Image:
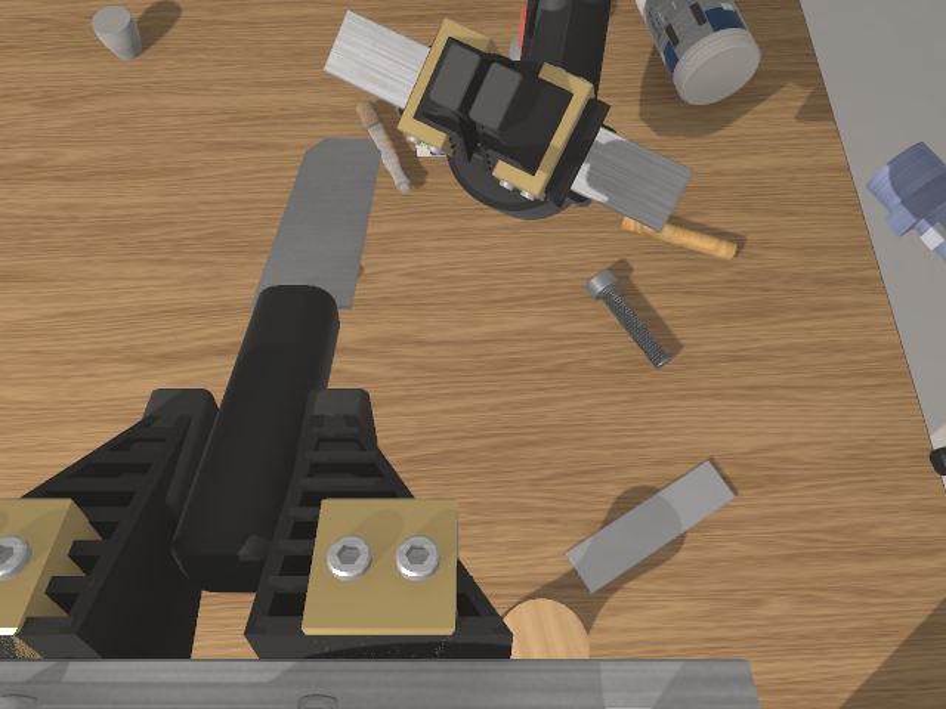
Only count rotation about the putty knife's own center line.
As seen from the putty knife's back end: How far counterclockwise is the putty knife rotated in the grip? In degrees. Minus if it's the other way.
0
